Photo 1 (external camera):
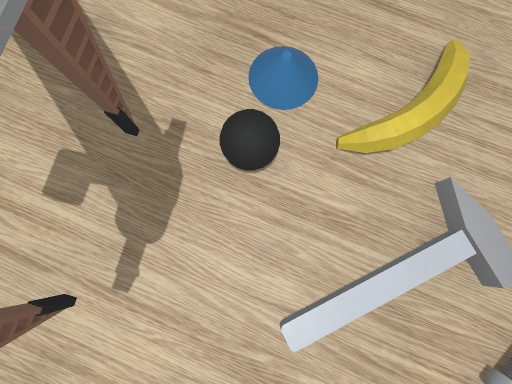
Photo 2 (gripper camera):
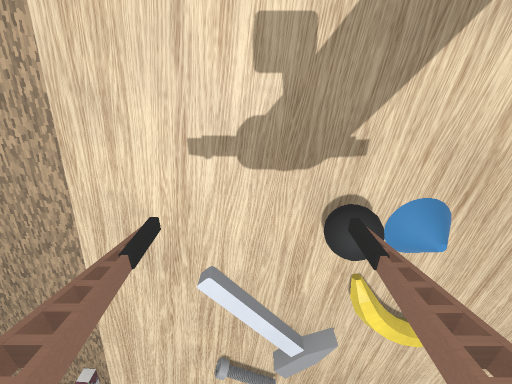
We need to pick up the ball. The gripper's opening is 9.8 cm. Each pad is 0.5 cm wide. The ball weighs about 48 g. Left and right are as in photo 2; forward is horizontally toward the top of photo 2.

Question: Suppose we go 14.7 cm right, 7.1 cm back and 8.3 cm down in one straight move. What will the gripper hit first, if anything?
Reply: The ball
